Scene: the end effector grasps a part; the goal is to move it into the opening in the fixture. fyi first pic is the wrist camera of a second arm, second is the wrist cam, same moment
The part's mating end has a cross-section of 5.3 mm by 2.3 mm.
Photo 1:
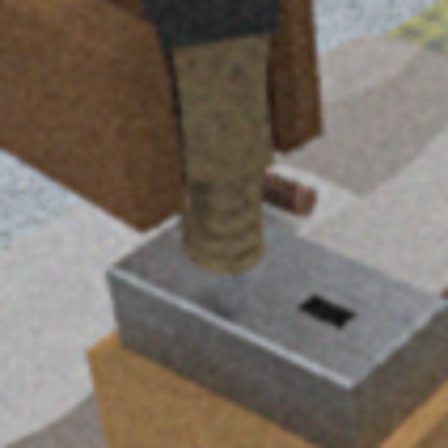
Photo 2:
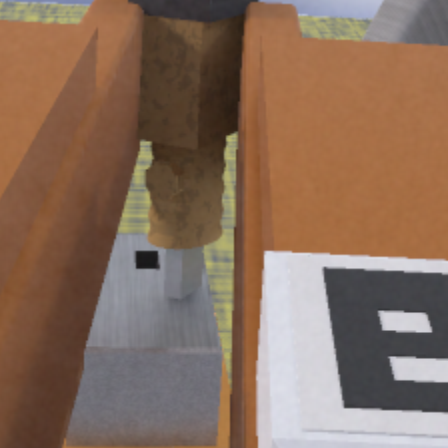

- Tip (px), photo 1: [227, 294]
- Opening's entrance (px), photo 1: [327, 311]
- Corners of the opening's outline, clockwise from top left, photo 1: [295, 308], [314, 293], [358, 314], [340, 329]
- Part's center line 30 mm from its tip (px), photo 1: [207, 49]
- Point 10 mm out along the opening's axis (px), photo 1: [320, 235]
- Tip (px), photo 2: [183, 291]
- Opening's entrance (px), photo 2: [147, 259]
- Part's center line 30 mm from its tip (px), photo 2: [193, 47]
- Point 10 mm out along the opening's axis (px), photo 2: [151, 185]
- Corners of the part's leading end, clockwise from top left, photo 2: [163, 296], [185, 282], [201, 286], [180, 300]
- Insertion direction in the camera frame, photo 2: [-0.07, 0.98, 0.16]
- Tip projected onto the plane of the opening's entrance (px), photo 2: [183, 293]
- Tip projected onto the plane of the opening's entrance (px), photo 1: [228, 296]

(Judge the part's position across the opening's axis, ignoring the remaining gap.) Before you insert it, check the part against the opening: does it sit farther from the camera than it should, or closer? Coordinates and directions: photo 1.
Farther

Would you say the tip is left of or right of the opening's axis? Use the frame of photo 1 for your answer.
Left

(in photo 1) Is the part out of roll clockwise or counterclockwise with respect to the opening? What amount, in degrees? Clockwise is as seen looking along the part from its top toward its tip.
Clockwise, 32.5°

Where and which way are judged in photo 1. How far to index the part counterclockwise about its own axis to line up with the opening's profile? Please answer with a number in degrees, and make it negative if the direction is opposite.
32.5

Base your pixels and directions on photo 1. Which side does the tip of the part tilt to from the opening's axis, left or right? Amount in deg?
Left, 2.5°

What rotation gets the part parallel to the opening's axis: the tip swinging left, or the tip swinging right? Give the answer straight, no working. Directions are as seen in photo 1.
Right

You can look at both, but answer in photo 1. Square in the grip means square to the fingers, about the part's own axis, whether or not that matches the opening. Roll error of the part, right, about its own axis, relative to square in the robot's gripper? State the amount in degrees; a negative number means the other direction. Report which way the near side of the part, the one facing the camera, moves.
-26.3

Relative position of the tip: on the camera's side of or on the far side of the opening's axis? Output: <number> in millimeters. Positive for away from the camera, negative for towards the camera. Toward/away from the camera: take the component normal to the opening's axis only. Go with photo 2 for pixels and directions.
-9.9

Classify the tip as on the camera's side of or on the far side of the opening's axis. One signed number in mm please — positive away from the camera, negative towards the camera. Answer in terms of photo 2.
-9.9
